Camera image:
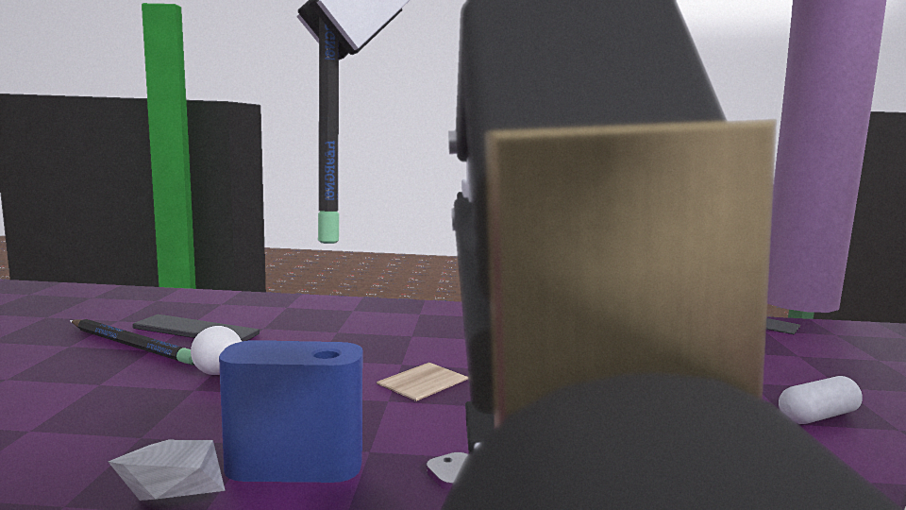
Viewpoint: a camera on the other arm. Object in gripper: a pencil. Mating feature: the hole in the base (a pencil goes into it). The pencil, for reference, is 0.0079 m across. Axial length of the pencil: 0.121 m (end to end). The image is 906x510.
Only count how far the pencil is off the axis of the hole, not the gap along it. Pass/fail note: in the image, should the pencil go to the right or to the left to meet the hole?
To the left
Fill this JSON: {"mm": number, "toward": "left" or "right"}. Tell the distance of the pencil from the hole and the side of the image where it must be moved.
{"mm": 1.0, "toward": "left"}
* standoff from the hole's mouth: 44.1 mm
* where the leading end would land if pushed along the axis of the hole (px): [329, 353]
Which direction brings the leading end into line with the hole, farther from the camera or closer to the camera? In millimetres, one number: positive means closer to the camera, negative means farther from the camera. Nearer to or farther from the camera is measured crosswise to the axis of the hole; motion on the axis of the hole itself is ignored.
0.0
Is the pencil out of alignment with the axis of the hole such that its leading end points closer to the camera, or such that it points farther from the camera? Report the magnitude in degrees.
closer, 4°
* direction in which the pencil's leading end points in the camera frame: [-0.03, 0.99, 0.13]
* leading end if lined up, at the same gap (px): [325, 242]
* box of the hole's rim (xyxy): [313, 348, 339, 357]
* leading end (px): [328, 242]
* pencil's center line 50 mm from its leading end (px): [328, 107]
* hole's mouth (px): [326, 353]
